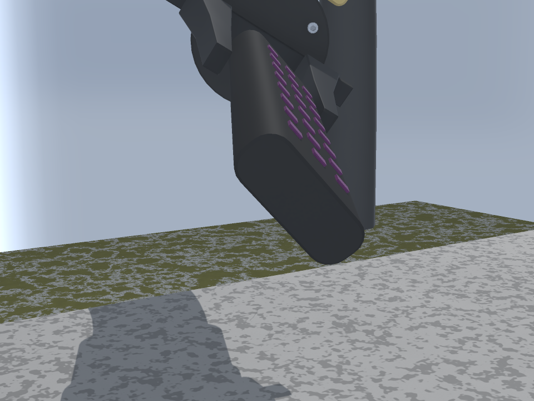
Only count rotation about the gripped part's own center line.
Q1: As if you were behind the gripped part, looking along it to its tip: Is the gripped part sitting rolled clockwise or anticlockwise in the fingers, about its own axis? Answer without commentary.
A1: Anticlockwise

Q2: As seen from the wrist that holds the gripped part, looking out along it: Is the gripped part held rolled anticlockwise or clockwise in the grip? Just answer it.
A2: Anticlockwise
